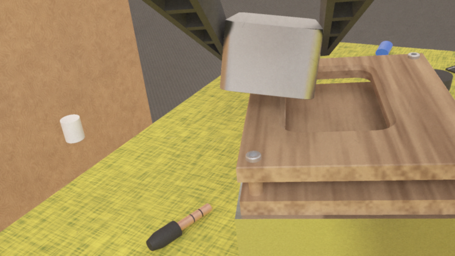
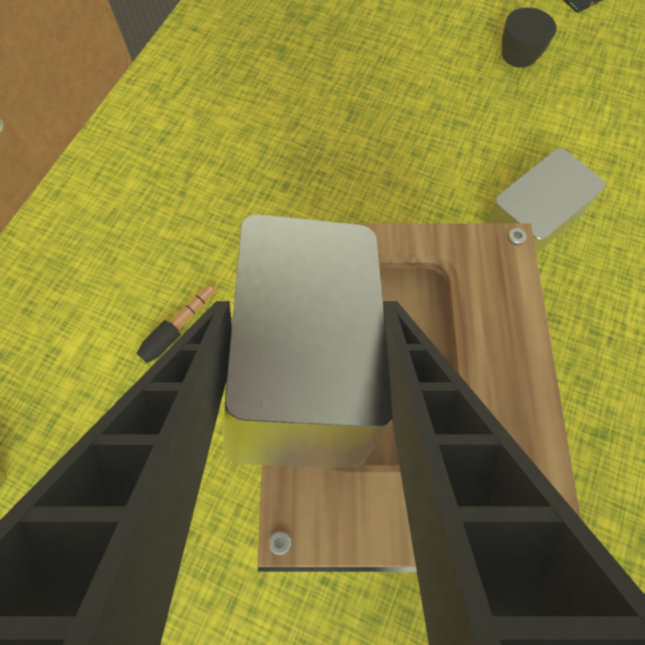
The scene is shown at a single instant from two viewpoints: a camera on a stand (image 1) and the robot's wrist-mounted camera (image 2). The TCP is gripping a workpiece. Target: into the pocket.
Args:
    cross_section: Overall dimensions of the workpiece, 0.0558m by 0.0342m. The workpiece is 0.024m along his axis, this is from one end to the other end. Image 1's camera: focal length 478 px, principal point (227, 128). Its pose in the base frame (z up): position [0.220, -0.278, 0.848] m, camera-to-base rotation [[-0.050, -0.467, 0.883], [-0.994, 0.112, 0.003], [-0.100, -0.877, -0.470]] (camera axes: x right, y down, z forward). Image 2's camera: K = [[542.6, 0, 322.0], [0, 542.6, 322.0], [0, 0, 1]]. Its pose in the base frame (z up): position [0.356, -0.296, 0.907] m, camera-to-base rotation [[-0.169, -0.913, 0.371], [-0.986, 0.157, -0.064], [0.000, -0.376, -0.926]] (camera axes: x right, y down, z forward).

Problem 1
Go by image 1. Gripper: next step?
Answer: Tilt the workpiece's rear end 9° left and 12° towards the camera, pivoting on its leading end. Shift the workpiece 2.56 cm right and 0.58 cm away from the camera. Then push it straight in.
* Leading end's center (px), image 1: (269, 80)
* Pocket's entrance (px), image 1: (331, 94)
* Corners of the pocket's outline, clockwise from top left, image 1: (285, 69), (369, 65), (393, 127), (283, 130)
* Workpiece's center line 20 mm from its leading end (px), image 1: (274, 31)
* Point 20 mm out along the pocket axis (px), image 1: (332, 48)
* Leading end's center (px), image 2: (297, 362)
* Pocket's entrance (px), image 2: (390, 354)
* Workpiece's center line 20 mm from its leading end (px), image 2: (307, 319)
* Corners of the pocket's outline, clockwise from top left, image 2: (320, 259), (449, 259), (470, 464), (320, 464)
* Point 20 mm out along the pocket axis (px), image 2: (399, 328)
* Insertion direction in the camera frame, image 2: [0.00, 0.38, 0.93]
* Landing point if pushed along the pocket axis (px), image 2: (299, 373)
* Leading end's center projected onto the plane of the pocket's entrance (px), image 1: (270, 102)
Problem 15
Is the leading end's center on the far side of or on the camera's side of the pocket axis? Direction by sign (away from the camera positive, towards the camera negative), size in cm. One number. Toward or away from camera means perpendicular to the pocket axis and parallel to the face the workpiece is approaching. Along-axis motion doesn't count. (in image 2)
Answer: -0.91
